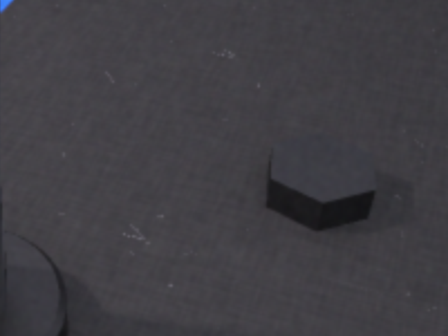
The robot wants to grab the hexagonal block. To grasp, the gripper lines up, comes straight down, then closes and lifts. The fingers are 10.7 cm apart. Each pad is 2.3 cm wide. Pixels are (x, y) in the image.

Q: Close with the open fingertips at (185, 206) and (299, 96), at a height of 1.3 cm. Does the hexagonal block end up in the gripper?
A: No
